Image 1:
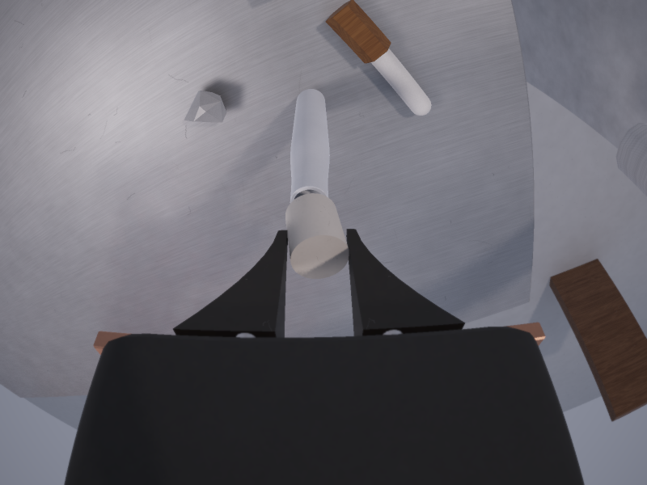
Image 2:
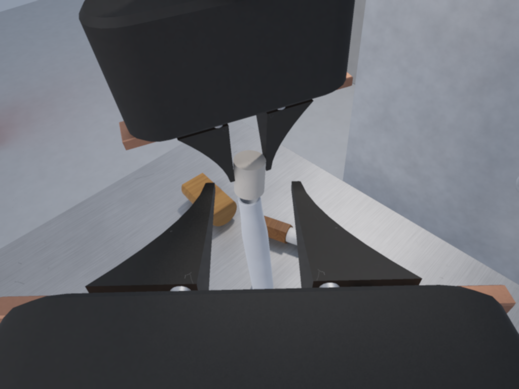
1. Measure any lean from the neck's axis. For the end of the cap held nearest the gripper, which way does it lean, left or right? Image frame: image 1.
right
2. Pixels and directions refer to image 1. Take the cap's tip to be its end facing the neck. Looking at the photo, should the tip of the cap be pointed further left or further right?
It should be pointed further right.
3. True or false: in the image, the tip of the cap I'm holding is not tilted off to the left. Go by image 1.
False
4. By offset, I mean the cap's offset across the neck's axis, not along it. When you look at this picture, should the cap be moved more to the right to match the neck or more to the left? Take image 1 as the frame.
left
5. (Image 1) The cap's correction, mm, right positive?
-0.7 mm
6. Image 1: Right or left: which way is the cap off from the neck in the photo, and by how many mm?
Right, 0.7 mm
